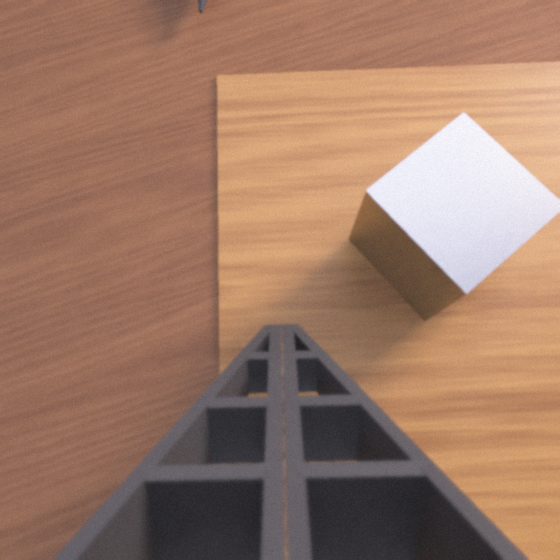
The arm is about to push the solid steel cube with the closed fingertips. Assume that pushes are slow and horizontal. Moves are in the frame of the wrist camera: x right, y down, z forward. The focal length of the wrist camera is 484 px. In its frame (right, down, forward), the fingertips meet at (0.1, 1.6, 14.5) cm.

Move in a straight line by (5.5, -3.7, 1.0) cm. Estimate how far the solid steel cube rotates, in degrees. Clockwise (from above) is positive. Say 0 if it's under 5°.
0

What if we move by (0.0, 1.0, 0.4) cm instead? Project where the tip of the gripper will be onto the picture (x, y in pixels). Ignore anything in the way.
(281, 362)

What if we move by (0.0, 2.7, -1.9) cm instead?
(283, 444)

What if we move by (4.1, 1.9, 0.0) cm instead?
(418, 395)

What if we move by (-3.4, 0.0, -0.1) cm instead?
(168, 333)
